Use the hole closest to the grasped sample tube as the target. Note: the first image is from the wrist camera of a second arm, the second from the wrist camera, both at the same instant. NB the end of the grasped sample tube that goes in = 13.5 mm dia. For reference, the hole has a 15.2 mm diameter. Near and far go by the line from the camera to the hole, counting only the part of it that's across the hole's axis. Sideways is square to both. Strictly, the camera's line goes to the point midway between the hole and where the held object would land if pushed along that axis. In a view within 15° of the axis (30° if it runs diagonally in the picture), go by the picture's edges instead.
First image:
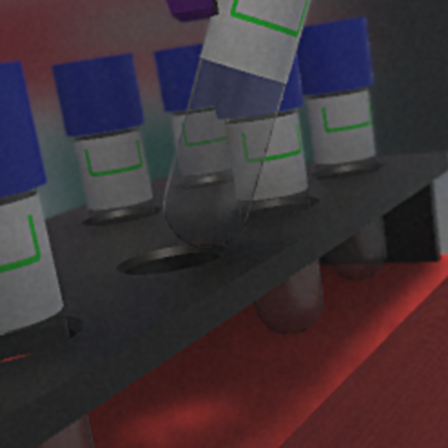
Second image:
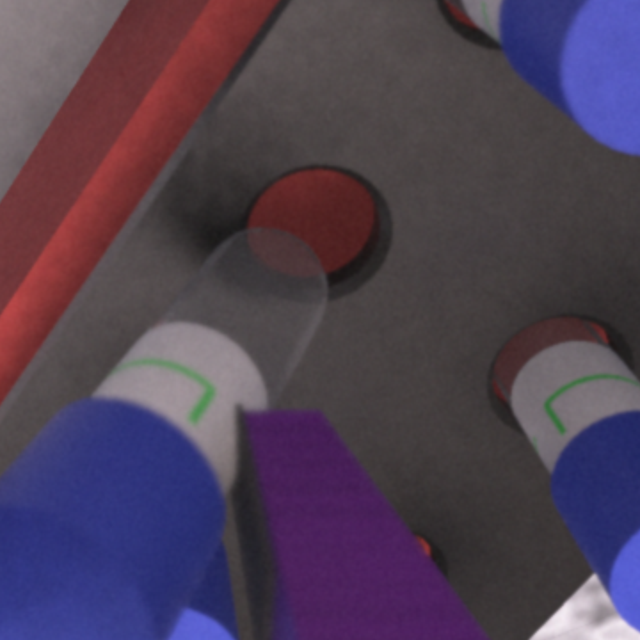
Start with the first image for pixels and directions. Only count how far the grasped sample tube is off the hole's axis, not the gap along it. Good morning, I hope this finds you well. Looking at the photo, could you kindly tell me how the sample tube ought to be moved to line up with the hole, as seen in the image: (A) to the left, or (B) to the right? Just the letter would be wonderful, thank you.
A

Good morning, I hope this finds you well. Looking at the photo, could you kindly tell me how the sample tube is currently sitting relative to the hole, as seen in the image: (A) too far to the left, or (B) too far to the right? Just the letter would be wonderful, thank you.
B

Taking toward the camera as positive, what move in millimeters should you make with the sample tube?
3.0 mm

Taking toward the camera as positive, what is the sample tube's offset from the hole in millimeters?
-3.0 mm

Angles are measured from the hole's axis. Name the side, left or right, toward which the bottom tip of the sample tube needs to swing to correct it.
right

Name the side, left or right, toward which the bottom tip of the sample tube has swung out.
left
